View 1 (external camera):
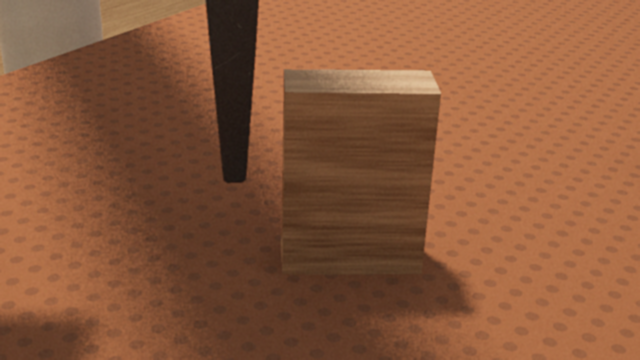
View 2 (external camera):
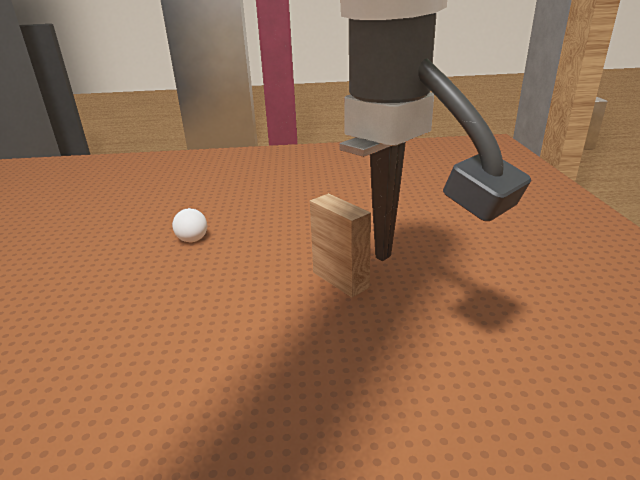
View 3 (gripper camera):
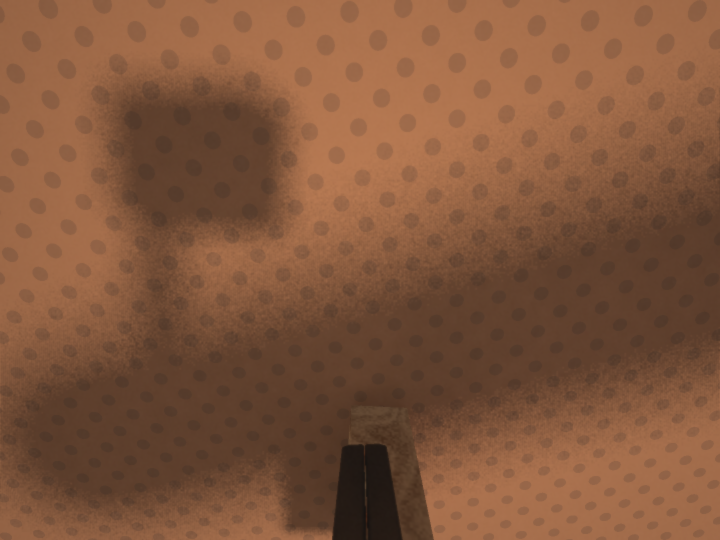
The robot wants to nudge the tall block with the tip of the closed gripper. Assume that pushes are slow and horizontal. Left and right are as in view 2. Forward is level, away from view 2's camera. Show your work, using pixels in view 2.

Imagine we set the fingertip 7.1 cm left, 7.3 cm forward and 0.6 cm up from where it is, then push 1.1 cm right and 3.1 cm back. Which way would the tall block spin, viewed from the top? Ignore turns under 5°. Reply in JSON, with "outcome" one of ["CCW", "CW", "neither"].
Center of mass: (340, 244)
Path: (306, 219) to (317, 232)
Looking along the push, its line passes 1.8 cm right of the center of mass.
Pushing on the right turns it counterclockwise.
Answer: {"outcome": "CCW"}
